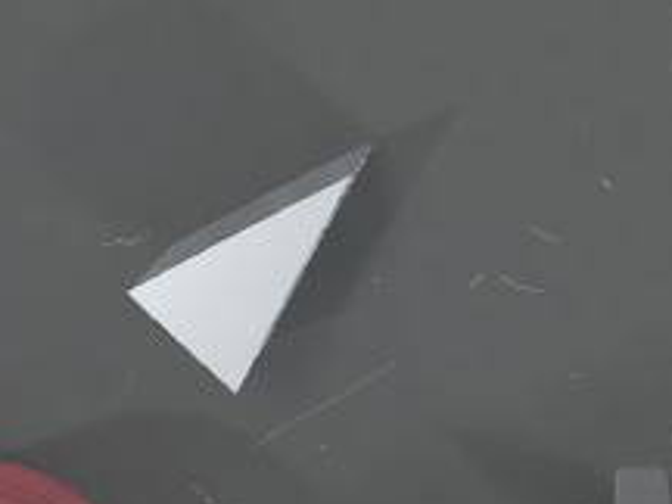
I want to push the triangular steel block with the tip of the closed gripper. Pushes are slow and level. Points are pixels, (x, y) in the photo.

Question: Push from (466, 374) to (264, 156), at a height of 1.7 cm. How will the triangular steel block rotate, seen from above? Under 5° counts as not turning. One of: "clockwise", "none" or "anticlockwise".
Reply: anticlockwise
